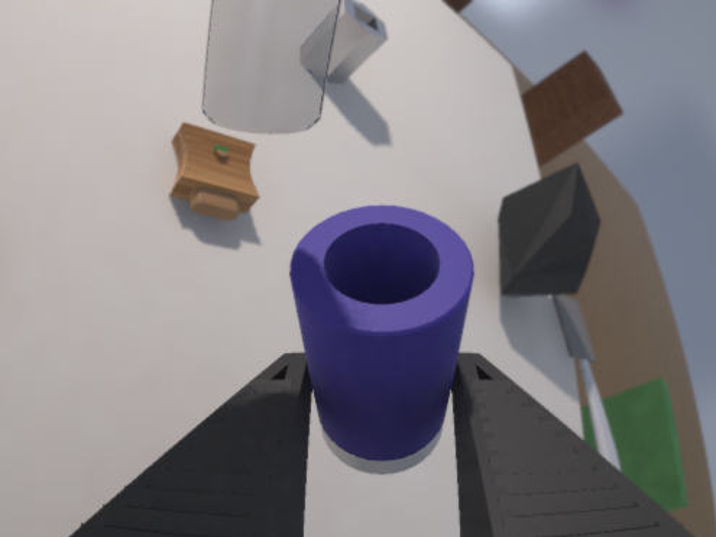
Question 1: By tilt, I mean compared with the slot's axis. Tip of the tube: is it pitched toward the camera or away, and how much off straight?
Toward, 12°
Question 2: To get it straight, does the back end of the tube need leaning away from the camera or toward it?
Toward the camera
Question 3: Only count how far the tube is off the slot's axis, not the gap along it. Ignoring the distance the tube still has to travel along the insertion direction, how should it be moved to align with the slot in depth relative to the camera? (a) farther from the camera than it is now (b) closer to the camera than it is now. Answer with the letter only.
b
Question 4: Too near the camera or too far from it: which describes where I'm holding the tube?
Too far from it.
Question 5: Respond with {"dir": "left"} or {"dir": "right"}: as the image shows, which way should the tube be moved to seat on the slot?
{"dir": "right"}
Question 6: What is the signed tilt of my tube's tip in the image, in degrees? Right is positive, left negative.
-13°
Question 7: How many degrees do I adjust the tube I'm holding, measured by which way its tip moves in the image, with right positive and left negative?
13°
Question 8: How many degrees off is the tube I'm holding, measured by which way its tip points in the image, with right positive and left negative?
-13°
